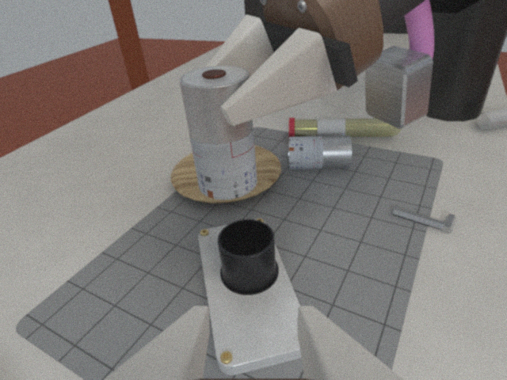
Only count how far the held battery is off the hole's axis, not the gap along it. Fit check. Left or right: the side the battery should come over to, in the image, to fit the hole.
Right
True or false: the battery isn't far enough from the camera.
True
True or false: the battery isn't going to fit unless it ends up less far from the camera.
False
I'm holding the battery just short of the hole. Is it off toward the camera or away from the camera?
It's off toward the camera.
